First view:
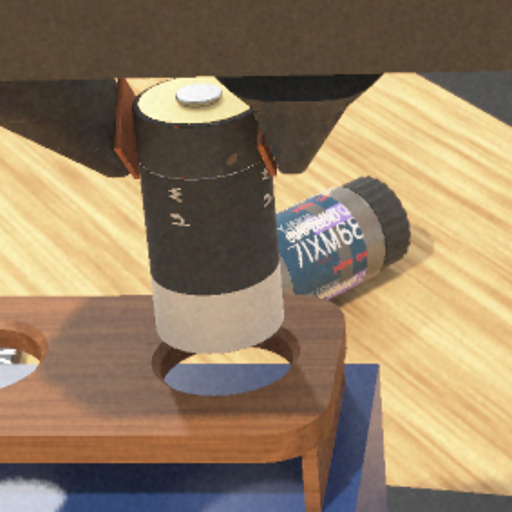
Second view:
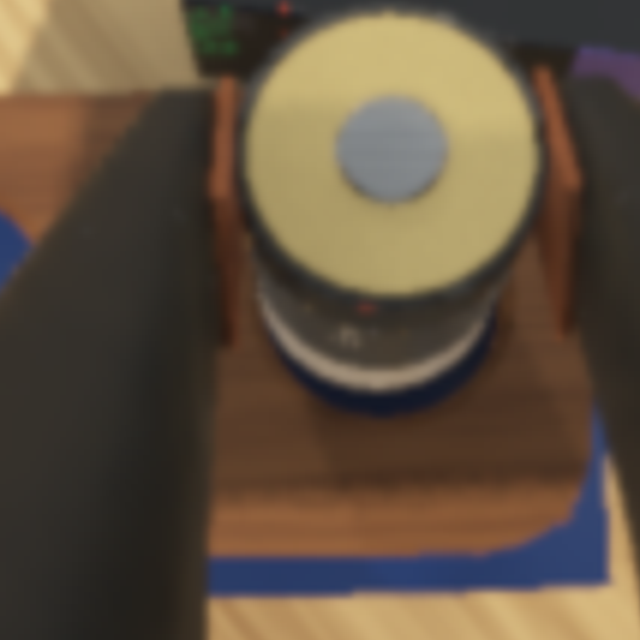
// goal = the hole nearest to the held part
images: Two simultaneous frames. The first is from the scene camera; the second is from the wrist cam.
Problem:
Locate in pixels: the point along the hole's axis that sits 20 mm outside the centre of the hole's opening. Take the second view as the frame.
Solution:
(388, 262)
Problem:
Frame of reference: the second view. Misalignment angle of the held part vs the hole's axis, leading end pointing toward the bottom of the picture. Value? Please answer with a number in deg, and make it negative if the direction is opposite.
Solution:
0
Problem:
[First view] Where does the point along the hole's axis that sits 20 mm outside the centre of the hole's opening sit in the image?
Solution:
(218, 269)
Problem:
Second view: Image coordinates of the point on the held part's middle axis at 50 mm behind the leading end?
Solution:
(391, 151)
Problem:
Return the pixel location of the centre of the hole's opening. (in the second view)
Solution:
(383, 297)
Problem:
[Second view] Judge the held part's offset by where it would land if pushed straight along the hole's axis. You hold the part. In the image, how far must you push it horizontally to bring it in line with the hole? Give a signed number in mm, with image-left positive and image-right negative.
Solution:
-0.9 mm
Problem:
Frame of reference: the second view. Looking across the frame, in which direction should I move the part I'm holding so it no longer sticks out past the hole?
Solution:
To the right.
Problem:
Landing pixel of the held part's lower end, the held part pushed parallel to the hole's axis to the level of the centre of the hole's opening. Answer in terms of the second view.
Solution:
(375, 283)
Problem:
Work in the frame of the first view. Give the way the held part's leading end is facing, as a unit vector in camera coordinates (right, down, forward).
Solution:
[0.03, 0.92, 0.39]
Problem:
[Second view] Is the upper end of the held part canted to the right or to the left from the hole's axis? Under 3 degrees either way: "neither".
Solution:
neither
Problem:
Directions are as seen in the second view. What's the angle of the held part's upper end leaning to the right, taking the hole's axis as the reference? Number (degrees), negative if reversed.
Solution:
0
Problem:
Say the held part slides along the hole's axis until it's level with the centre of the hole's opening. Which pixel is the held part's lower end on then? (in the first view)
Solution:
(223, 350)
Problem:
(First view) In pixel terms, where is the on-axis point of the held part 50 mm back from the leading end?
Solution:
(199, 98)
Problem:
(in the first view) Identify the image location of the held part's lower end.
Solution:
(220, 322)
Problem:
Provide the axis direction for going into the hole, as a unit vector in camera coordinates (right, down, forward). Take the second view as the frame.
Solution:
[-0.04, 0.35, 0.93]
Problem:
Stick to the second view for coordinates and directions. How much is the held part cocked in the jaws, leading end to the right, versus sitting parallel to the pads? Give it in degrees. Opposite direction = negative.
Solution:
0
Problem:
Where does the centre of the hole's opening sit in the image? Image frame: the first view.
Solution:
(226, 355)
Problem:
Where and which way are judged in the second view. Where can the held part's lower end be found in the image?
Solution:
(376, 271)
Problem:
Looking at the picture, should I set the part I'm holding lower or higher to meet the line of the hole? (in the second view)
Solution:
lower
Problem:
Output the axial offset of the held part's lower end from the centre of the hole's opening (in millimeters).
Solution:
6.8 mm
